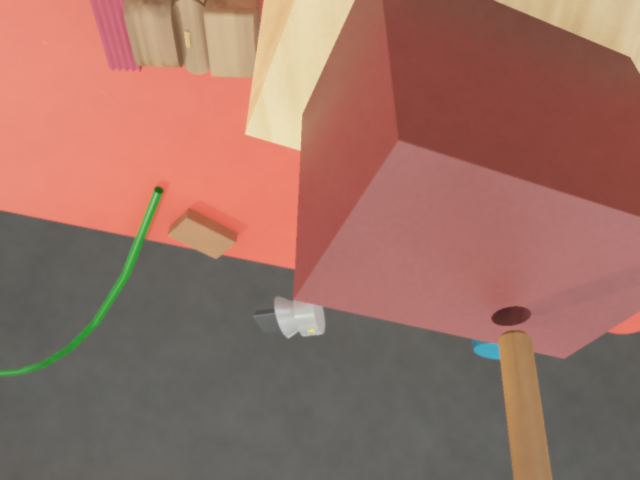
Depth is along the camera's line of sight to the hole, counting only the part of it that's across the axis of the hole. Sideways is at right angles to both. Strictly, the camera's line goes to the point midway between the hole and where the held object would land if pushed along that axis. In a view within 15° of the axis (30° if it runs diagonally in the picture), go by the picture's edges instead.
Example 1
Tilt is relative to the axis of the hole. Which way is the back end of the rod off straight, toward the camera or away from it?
Away from the camera, by 6°.
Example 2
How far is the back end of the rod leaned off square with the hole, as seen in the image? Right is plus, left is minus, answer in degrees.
-5°
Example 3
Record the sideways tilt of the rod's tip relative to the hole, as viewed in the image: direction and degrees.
Right, 5°
